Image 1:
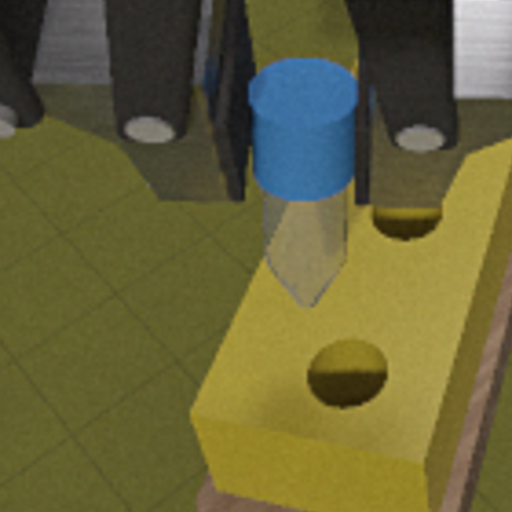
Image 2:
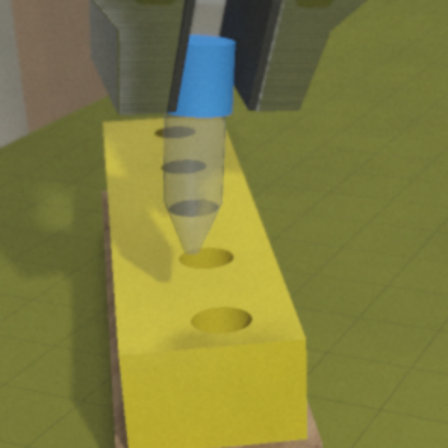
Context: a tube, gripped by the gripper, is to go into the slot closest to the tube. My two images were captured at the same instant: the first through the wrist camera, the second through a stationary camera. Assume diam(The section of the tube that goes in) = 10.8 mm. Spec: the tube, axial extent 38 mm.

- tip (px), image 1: [307, 301]
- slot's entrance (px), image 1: [347, 372]
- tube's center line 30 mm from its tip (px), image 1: [304, 139]
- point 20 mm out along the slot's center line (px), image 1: [331, 285]
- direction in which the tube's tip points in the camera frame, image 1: [-0.06, 0.78, 0.62]
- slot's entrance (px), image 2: [221, 319]
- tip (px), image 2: [191, 252]
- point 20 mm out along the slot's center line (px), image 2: [216, 219]
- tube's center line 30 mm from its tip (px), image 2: [196, 85]
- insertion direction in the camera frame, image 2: [0.03, 0.86, 0.51]
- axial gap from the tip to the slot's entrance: 14 mm
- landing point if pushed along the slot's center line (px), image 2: [195, 319]
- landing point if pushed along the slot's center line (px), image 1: [319, 359]
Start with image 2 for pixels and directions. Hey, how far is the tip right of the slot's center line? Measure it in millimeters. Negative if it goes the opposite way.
-5
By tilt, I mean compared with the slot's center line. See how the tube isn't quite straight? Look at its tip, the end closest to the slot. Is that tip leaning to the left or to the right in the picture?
Left
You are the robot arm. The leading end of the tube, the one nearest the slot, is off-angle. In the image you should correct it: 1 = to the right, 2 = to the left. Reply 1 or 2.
1
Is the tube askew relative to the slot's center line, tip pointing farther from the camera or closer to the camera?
closer
